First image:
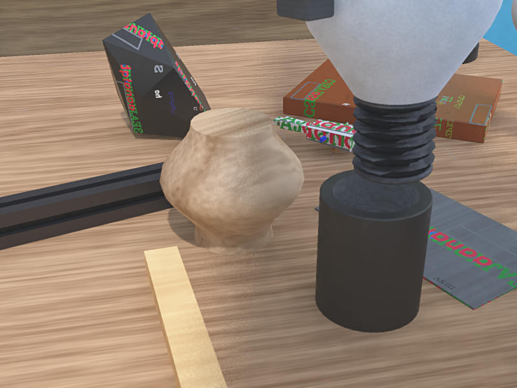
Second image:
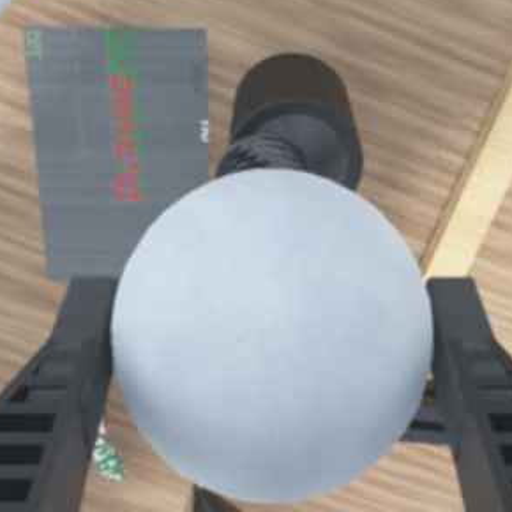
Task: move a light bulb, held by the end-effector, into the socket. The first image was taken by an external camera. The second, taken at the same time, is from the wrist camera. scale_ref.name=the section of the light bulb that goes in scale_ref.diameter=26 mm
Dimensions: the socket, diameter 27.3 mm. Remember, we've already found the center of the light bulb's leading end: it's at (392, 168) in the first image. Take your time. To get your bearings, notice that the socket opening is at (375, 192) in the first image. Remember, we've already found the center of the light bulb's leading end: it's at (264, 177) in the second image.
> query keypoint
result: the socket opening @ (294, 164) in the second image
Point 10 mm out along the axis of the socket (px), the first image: (378, 163)
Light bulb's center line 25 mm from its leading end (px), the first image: (395, 93)
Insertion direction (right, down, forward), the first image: [0.00, 0.89, 0.46]
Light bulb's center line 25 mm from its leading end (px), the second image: (267, 228)
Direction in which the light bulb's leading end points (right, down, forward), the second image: [-0.03, -0.38, 0.92]
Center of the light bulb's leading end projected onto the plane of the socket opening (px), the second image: (264, 167)
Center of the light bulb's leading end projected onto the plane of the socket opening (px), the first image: (391, 184)
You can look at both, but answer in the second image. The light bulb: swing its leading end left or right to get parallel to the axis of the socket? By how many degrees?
2° right
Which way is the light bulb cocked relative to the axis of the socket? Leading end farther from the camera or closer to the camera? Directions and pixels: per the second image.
Closer
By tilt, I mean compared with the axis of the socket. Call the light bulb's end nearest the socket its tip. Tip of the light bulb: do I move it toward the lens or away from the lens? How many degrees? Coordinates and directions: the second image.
Away from the lens, 3°
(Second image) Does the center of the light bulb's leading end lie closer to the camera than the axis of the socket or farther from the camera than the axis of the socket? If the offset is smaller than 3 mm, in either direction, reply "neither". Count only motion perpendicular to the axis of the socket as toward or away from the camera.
neither
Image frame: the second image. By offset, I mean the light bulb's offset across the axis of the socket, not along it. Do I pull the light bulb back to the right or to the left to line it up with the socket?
right
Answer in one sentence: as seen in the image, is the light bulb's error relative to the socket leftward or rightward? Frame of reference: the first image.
Its error is rightward.
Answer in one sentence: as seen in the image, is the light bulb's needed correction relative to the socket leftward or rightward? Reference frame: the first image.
Its needed correction is leftward.
